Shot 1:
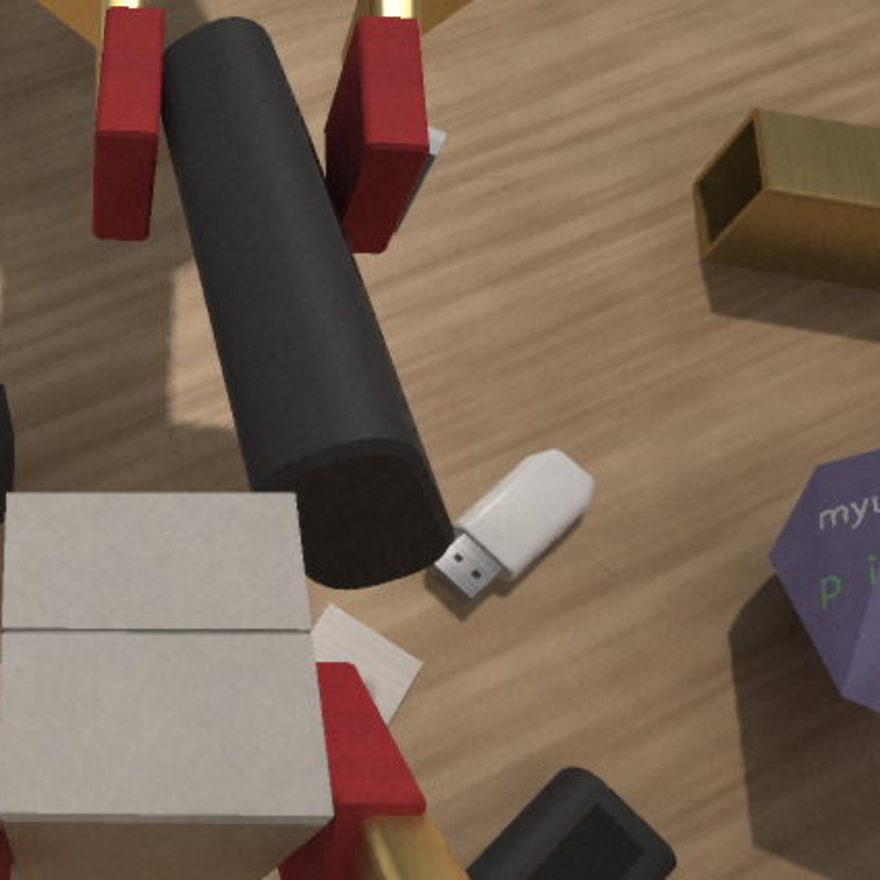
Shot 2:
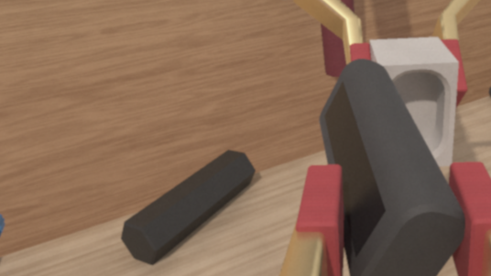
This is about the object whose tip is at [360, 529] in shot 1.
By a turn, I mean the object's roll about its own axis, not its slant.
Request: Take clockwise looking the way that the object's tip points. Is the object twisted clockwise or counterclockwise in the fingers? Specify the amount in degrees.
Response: clockwise, 28 degrees
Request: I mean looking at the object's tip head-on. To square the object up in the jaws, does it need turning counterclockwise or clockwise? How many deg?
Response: clockwise, 28 degrees
